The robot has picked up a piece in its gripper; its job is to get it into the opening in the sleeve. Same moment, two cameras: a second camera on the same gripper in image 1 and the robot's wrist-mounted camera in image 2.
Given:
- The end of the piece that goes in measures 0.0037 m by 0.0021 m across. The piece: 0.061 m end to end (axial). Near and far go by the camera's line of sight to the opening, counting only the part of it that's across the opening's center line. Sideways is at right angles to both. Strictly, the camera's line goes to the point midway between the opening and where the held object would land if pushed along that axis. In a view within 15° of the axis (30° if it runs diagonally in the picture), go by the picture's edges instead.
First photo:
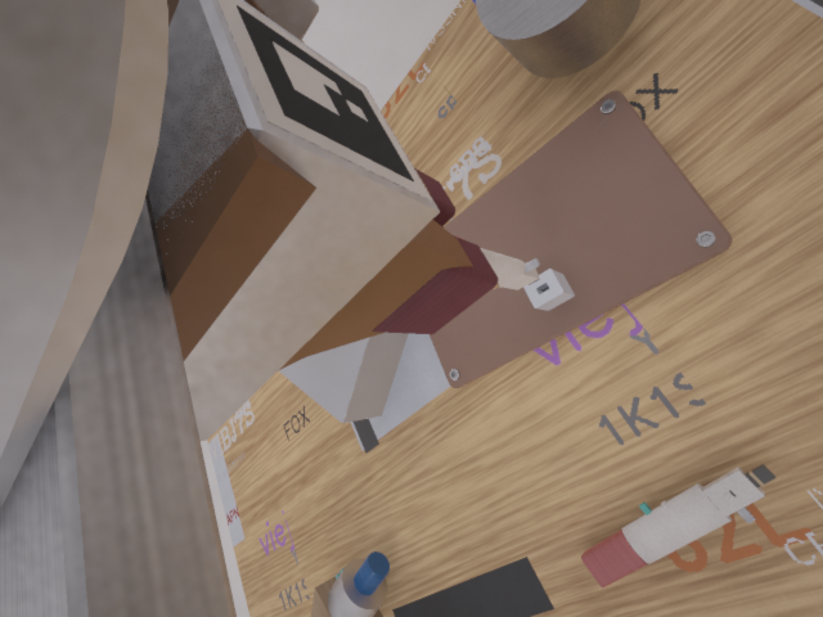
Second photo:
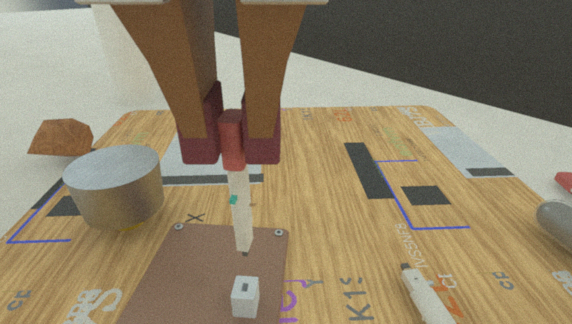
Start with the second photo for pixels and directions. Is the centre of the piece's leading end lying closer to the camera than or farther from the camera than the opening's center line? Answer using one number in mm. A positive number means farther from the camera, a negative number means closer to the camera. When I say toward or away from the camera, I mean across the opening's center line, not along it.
2.9
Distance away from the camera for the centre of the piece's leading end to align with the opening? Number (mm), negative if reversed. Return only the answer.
-2.9
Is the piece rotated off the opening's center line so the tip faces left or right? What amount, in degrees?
Right, 1°
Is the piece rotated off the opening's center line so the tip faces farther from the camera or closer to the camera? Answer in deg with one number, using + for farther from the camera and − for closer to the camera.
3
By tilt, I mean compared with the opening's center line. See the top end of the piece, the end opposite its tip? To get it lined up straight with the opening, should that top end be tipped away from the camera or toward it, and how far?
Away from the camera, 3 degrees.
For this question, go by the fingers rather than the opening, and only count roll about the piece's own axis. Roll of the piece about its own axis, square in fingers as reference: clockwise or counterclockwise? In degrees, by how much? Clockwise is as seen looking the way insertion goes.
Can't tell exactly from this view: somewhere between 22° clockwise and 6° counterclockwise. I'd look again from closer, or from another side.
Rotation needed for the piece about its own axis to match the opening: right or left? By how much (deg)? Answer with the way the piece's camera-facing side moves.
Hard to tell from this view: somewhere between 9° left and 19° right. A closer look or another angle would help.
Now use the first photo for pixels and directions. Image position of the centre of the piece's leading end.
(533, 279)
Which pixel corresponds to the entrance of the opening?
(542, 288)
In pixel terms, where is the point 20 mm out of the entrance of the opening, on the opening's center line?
(518, 281)
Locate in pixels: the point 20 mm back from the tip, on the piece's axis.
(501, 271)
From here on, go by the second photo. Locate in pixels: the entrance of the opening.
(244, 287)
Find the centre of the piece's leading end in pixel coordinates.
(246, 253)
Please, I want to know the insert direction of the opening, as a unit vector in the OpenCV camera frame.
[0.00, 0.86, 0.50]
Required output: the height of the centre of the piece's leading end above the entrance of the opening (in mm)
16.6 mm
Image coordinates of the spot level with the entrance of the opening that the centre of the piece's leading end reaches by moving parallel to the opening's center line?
(248, 281)
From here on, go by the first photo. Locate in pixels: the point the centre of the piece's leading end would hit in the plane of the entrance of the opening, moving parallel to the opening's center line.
(552, 286)
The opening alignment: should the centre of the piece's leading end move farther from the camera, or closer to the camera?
Farther
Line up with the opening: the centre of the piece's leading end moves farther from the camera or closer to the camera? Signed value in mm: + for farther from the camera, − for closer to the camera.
2.9
